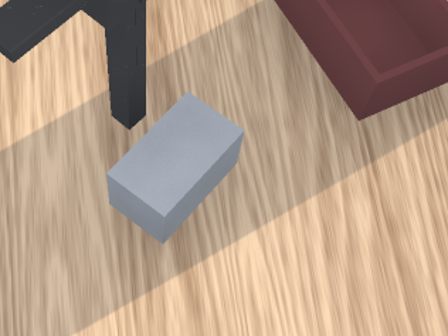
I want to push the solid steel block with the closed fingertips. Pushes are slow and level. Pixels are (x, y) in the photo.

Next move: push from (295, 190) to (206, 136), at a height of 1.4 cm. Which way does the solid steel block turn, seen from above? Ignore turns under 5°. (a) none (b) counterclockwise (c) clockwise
b
